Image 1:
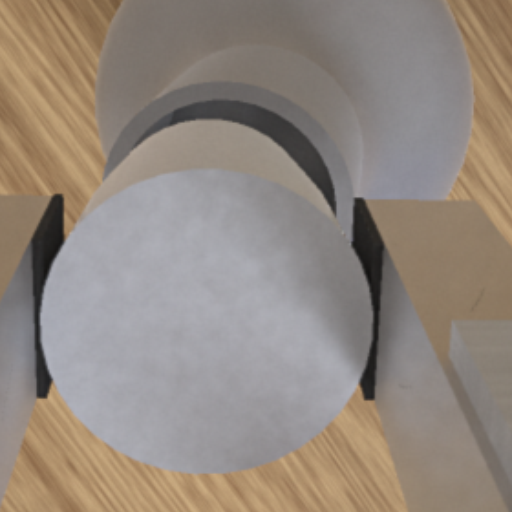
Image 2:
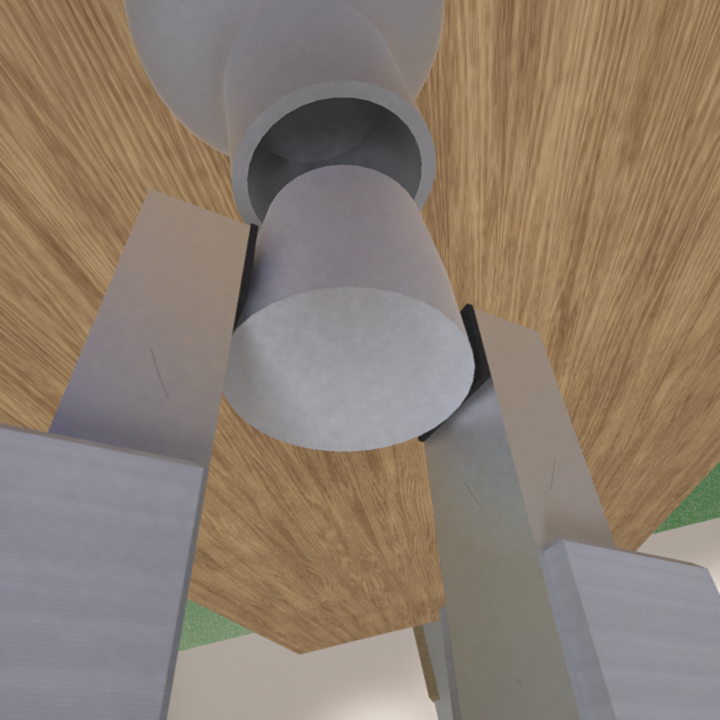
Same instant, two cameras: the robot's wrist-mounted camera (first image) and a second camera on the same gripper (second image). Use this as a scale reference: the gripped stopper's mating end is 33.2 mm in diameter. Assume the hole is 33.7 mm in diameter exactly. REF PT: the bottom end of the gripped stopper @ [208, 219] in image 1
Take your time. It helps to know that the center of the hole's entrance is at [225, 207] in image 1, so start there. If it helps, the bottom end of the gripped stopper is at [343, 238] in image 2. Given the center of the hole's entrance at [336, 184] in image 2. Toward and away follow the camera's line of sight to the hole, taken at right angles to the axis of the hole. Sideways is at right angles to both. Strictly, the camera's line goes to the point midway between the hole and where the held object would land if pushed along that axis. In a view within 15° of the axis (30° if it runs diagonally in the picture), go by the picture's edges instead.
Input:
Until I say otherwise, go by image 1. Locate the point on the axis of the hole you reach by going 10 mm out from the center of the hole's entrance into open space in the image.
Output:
[213, 229]
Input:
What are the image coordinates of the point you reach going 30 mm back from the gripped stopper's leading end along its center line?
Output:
[207, 312]
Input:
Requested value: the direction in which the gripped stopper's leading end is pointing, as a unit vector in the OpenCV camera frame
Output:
[-0.02, -0.25, 0.97]
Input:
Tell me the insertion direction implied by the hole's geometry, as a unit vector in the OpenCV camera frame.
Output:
[0.15, -0.24, 0.96]
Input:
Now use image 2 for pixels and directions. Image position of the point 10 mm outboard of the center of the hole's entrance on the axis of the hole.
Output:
[345, 217]
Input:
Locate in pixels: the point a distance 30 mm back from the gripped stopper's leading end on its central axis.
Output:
[347, 362]
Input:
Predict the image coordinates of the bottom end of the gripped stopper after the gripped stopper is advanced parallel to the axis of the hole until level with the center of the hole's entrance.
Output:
[332, 195]
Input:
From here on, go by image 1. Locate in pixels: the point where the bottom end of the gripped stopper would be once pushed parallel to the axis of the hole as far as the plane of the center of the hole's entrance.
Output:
[224, 191]
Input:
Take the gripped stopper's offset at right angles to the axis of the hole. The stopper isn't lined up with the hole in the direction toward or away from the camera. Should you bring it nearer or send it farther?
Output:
Farther
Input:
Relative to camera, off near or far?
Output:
Near
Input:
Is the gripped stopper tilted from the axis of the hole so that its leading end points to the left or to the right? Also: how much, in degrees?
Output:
left, 9°
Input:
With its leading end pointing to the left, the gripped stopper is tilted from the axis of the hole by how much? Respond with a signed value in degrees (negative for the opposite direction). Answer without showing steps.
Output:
9
